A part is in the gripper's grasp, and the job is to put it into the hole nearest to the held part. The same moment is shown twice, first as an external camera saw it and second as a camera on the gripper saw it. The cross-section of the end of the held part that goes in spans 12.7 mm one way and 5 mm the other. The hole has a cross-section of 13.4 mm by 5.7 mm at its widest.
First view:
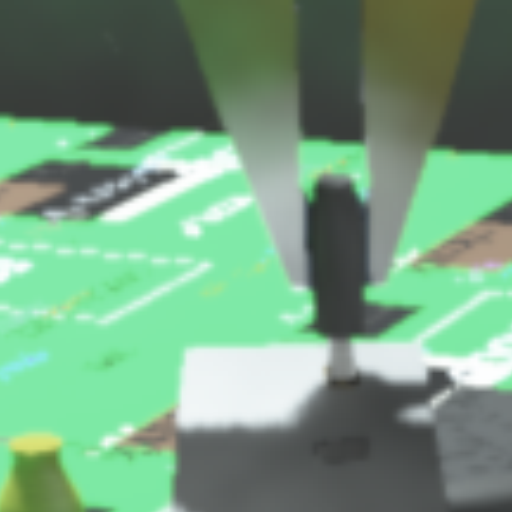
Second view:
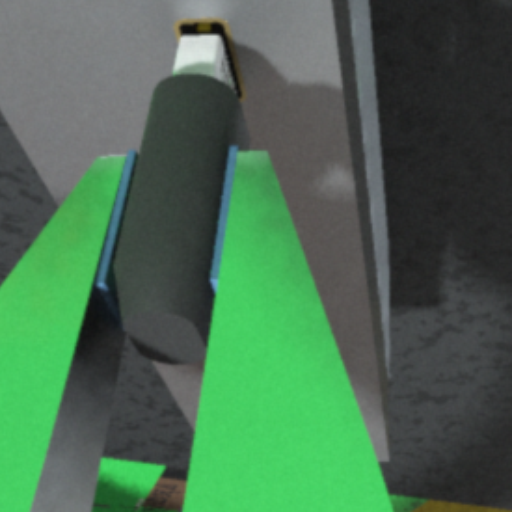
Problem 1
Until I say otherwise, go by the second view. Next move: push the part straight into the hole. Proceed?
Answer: Yes. It's lined up and straight, so slide it straight in.

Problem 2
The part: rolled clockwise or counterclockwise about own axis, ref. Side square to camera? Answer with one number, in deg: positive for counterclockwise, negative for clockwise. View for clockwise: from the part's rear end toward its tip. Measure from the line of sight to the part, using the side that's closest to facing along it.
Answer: 19

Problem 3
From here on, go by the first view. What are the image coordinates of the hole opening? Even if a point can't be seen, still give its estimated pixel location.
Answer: [341, 375]

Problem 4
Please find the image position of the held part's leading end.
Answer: [341, 368]

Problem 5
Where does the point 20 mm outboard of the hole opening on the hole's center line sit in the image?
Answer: [337, 276]

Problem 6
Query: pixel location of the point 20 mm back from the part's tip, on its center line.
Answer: [337, 269]

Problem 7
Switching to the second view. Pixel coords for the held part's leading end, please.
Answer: [211, 72]

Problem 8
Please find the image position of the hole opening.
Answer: [211, 62]

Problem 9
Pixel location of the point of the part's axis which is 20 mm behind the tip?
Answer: [190, 196]

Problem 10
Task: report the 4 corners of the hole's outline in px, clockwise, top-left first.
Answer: [177, 23], [223, 21], [243, 98], [201, 100]

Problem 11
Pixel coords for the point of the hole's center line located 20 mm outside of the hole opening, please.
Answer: [191, 184]

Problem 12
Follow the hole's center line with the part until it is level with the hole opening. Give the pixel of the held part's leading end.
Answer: [212, 64]

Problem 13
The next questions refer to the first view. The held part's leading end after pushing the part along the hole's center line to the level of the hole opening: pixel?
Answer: [341, 375]
